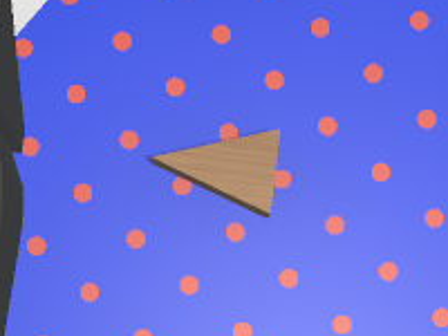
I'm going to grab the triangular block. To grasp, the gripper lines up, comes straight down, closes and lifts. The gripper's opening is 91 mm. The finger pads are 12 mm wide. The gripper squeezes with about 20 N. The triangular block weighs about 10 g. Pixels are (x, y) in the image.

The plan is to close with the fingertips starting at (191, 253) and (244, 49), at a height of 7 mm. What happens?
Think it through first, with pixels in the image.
Way in: clear.
The fingers overlap it by 11 mm from their tips.
Width at the pads: 23 mm
Once gripped, the pads press on it about 20° from head-on.
Weight: about 10 g
Center of mass: (232, 169), 8 mm horizontally from the middle of where it's gripped
The pads can hold that.
Answer: It's held firmly, and lifts cleanly.
